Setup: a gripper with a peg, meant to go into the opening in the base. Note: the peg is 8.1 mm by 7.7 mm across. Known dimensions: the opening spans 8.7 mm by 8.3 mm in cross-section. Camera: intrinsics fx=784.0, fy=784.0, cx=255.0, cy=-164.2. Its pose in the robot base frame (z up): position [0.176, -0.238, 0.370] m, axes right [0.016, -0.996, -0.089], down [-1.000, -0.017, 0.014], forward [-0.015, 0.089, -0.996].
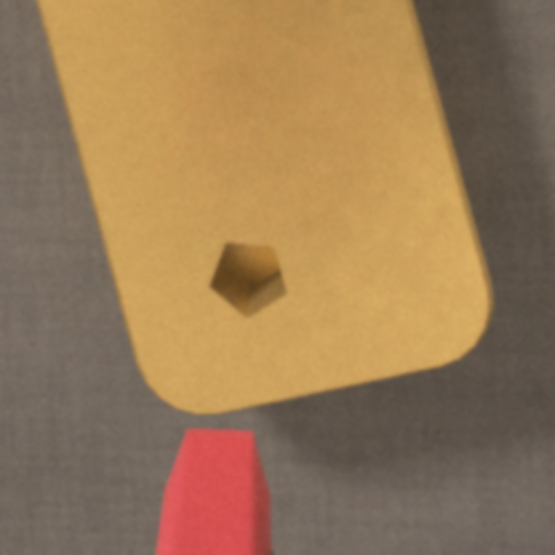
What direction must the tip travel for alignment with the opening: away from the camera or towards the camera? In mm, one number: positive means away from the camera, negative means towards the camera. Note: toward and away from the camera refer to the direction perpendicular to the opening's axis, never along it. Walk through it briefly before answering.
Tip at (218, 475), opening at (248, 277)
Gap along the axis ≈ 26.4 mm
Pushed straight in, it lands at (250, 277)
Its miss has a component of 0.5 px towards the camera
Scale that way ≈ 8.91 px/mm
Offset = 0.5 / 8.91 = 0.1 mm
Answer: 0.1

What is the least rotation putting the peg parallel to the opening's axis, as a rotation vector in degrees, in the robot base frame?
[-5, -2, 0]

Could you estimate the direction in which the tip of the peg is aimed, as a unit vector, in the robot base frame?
[-0.03, 0.09, -1.00]

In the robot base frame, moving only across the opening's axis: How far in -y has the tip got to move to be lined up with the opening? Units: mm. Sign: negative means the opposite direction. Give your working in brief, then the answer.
Move right ≈ -0.3 mm, along [-0.15, -0.99, 0.00]
Move away from the camera ≈ 0.1 mm, along [-0.99, 0.15, 0.00]
y: -0.3 × -0.99 + 0.1 × 0.15 = 0.3 mm
Answer: -0.3

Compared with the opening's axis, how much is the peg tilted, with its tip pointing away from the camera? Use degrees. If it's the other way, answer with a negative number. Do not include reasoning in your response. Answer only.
2

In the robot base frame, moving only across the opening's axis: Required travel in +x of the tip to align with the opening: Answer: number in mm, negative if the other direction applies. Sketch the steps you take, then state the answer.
Move right ≈ -0.3 mm, along [-0.15, -0.99, 0.00]
Move away from the camera ≈ 0.1 mm, along [-0.99, 0.15, 0.00]
x: -0.3 × -0.15 + 0.1 × -0.99 = -0.1 mm
Answer: -0.1

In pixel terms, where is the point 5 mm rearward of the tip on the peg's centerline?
(215, 531)

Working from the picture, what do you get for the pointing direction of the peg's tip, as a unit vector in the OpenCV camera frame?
[0.00, 0.02, 1.00]

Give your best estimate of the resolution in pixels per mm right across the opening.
9.1

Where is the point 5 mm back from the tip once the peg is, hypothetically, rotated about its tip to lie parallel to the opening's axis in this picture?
(208, 533)
